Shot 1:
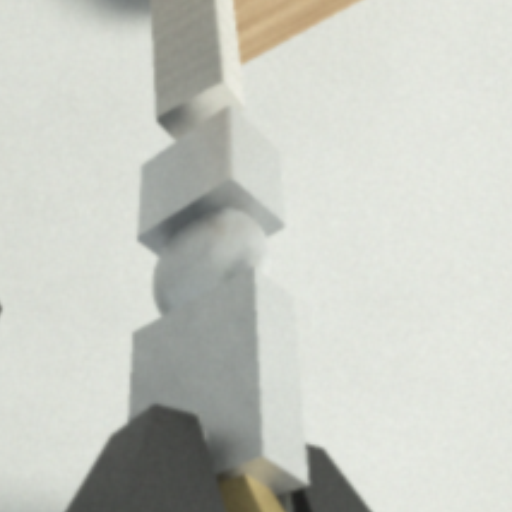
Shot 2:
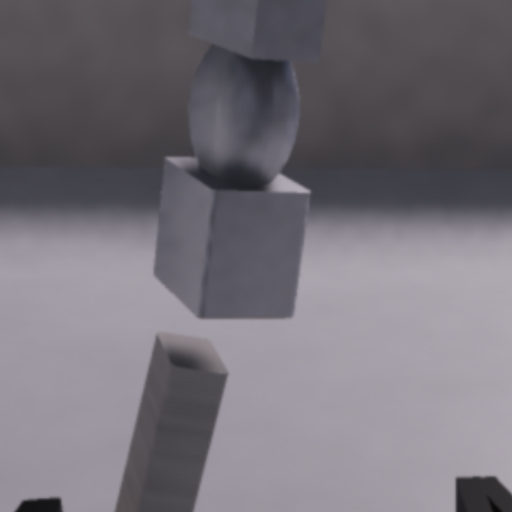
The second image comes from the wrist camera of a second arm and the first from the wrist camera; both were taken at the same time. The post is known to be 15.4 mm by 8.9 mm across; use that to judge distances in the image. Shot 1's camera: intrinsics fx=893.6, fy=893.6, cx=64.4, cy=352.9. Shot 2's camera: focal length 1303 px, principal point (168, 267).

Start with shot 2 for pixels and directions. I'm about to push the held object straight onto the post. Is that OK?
No. Swing the held object's tail end 7 deg right, pivoting on its leading end. Roll it 9 deg clockwise, as seen from its tail end. Move the held object 2.3 mm left and 0.5 mm closer to the camera. Then push it straight on.
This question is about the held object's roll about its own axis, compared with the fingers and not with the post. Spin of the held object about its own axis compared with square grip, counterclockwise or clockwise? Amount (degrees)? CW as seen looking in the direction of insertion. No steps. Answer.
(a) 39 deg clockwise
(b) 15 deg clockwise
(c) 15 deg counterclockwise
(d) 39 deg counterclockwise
b
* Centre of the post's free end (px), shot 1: (200, 114)
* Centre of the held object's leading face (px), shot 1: (209, 159)
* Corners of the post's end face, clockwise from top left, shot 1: (153, 119), (223, 81), (247, 109), (178, 144)
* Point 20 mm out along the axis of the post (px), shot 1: (206, 196)
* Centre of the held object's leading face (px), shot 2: (220, 296)
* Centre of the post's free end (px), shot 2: (191, 352)
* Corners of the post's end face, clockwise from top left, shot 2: (155, 330), (209, 339), (230, 375), (172, 366)
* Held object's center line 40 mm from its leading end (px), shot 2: (252, 28)
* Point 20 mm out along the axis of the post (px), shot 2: (222, 227)
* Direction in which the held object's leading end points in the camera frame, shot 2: [-0.10, 0.96, 0.27]
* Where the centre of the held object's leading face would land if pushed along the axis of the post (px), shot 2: (206, 354)
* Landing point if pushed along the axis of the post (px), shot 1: (205, 121)
